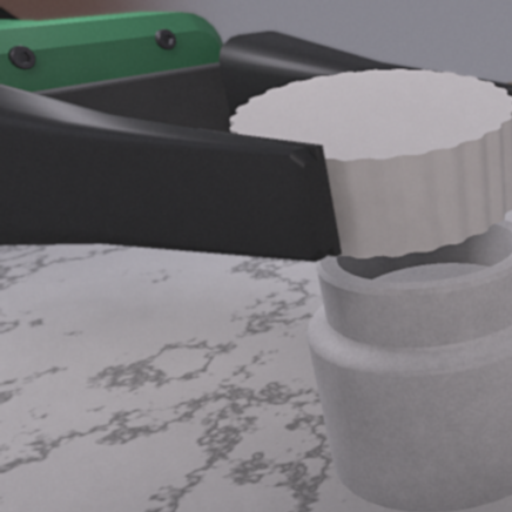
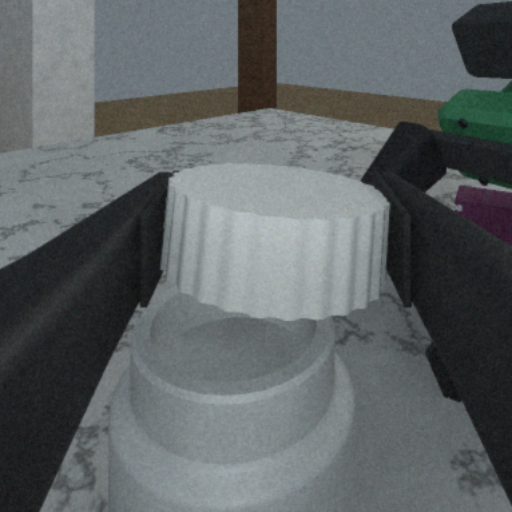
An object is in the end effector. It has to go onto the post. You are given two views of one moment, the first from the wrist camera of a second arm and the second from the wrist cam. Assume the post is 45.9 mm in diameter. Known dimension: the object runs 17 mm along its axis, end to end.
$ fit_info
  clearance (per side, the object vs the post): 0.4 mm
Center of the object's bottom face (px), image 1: (388, 195)
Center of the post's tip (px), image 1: (428, 247)
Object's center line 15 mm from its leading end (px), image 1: (378, 120)
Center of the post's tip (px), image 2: (234, 319)
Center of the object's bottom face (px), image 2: (272, 262)
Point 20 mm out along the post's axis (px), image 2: (234, 233)
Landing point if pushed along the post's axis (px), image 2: (272, 321)
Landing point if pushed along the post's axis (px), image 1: (398, 260)
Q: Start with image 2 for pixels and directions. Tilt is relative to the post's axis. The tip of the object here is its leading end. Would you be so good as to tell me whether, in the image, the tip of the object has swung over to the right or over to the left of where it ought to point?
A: It has swung 5° over to the left.
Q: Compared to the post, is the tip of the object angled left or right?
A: Left.
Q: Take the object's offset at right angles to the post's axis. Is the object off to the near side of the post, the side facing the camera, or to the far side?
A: near
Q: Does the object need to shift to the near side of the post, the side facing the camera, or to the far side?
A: far
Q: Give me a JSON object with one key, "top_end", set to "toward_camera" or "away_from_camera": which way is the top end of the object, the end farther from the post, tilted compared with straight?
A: {"top_end": "away_from_camera"}
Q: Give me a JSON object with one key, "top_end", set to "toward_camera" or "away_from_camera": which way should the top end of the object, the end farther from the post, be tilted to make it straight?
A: {"top_end": "toward_camera"}
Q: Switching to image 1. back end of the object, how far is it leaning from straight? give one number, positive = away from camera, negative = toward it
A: -8°
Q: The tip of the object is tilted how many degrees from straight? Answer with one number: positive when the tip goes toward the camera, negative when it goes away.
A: -8°
